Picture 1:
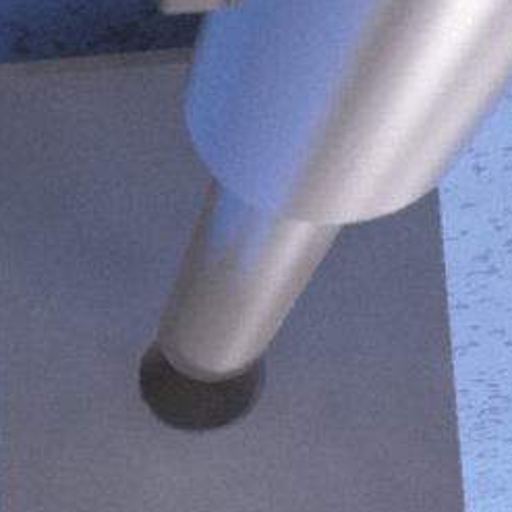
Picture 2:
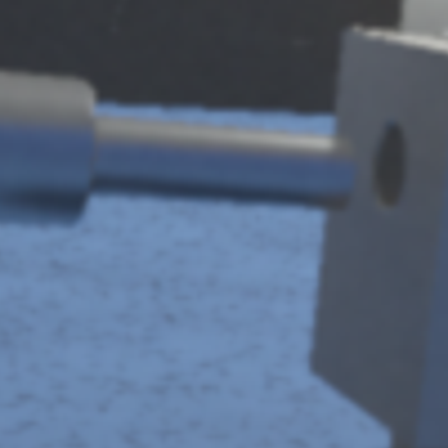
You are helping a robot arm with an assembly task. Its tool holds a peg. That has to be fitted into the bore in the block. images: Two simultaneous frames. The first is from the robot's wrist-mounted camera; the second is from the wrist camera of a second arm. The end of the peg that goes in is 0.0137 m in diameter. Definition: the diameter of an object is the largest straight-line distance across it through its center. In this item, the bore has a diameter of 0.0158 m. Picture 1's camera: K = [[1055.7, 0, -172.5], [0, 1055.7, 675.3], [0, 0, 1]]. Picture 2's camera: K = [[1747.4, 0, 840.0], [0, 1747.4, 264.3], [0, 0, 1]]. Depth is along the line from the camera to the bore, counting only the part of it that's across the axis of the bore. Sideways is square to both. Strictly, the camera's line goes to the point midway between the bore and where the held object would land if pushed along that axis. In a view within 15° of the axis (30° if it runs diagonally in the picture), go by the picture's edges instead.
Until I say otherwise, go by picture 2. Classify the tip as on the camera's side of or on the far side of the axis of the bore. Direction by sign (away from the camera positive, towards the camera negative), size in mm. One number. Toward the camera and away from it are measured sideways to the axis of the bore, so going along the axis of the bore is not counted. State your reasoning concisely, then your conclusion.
Picture 2: tip at (341, 173), bore at (388, 166)
Picture 1: tip at (213, 330), bore at (199, 372)
Let g be the gap along the axis, d the offset away from picture 2's camera, and s the offset downward in picture 2
s ≈ 2.0 mm
In picture 2 it looks 8.1 mm out along the axis: 0.94 g + 0.35 d = 8.1
In picture 1 it looks -1.0 mm across the axis (right is positive): 0.82 d - 0.57 s = -1.0
Solving: g = 8.6 mm, d = 0.2 mm
=> 0.2
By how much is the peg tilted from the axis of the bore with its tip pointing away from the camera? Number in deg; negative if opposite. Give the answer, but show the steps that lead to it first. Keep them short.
If it were straight, the peg would be seen about 71° from end-on
It's seen about 71° from end-on
Its tail end leans 71 - 71 = 0°
=> 0
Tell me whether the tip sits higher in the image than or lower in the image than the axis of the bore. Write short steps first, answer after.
Tip at (341, 173), bore at (388, 166)
Gap along the axis ≈ 8.6 mm
Pushed straight in, it lands at (387, 177)
Its miss has a component of 10.8 px down in the image
Scale that way ≈ 5.45 px/mm
Offset = 10.8 / 5.45 = 2.0 mm
=> Lower
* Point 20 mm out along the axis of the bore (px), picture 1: (236, 301)
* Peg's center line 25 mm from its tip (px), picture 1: (267, 220)
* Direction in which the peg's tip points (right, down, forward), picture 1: [0.13, 0.14, 0.98]
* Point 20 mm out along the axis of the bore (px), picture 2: (279, 157)
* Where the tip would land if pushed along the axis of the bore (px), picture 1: (198, 358)
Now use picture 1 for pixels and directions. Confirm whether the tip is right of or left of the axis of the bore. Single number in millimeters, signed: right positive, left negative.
-1.0
